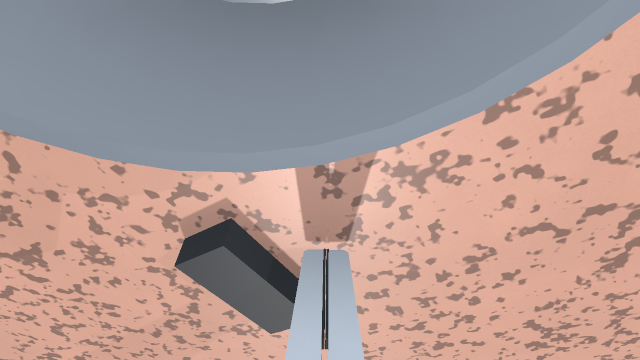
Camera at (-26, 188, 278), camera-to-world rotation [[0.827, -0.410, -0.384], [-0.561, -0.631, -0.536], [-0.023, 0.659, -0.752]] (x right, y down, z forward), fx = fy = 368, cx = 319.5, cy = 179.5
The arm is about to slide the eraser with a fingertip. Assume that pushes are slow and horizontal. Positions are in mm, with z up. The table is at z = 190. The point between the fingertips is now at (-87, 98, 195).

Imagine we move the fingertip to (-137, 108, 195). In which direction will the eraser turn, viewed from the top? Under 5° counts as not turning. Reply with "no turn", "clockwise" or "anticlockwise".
anticlockwise

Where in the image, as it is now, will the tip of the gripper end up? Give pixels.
(208, 282)

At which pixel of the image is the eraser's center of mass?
(253, 282)

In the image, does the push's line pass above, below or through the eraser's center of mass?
Above it

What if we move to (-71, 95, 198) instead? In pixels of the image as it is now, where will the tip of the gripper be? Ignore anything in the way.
(366, 249)
